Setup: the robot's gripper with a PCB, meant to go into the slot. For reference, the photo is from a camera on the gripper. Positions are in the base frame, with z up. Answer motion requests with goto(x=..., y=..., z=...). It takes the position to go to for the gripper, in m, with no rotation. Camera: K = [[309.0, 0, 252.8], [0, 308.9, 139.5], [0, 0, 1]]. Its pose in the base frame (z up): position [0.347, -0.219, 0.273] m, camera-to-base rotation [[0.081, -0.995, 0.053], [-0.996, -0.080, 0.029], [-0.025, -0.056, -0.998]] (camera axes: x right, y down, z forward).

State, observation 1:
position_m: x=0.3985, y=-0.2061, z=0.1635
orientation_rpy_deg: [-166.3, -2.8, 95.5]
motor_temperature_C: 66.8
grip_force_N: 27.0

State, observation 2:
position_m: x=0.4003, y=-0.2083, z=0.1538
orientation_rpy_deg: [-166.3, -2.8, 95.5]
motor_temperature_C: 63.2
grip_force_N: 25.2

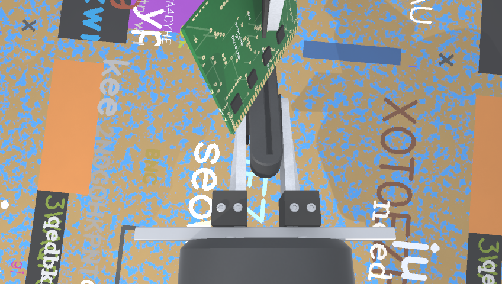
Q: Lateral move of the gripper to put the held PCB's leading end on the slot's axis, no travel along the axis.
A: goto(x=0.4046, y=-0.2089, z=0.1516)

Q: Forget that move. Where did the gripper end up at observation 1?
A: x=0.3985, y=-0.2061, z=0.1635
